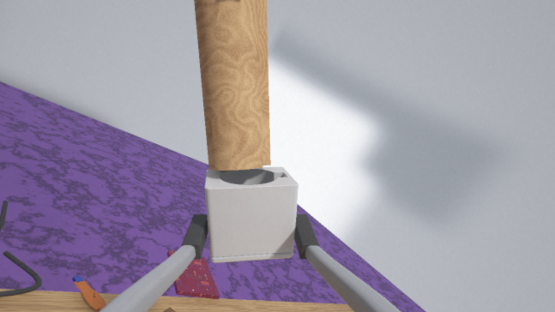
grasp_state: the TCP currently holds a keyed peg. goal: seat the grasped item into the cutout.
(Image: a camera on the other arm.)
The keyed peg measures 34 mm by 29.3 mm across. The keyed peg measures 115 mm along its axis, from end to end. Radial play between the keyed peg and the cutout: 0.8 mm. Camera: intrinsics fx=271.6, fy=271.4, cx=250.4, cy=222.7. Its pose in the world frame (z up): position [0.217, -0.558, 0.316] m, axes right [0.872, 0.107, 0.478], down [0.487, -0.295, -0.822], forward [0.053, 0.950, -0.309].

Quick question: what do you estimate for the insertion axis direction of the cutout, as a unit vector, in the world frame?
[0.46, 0.15, -0.87]
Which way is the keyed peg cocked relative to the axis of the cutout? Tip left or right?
Right
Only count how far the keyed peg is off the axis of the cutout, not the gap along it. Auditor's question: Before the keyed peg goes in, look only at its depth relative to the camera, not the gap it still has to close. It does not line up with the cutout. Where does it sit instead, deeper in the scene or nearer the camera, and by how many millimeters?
Deeper in the scene, 4 mm
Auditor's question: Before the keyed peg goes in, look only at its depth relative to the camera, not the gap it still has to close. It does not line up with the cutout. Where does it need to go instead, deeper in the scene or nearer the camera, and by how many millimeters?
Nearer the camera, 4 mm
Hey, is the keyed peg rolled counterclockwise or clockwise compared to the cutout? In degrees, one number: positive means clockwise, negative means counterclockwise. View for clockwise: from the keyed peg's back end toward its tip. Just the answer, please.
-18.7
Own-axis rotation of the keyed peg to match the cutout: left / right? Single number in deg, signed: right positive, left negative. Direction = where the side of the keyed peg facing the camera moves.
-18.7
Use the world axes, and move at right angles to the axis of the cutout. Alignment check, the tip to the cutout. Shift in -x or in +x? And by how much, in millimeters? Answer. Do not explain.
+x, 7 mm
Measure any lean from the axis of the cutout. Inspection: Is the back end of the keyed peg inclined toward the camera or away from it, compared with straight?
The back end is inclined 9.8° away from the camera.
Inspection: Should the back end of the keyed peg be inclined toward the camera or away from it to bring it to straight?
The back end should be inclined 9.8° toward the camera.
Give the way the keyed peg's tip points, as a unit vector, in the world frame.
[0.52, -0.01, -0.85]
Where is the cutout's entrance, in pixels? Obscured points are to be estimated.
(248, 176)
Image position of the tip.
(236, 167)
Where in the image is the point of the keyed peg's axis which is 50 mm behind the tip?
(229, 63)
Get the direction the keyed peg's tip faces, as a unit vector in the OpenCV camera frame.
[0.05, 0.96, 0.28]
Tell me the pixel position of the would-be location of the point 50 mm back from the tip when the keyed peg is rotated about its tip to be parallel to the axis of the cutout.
(233, 60)
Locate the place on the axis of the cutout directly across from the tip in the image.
(248, 169)
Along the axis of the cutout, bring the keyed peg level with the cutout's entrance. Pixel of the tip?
(236, 173)
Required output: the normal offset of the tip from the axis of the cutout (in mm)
8 mm
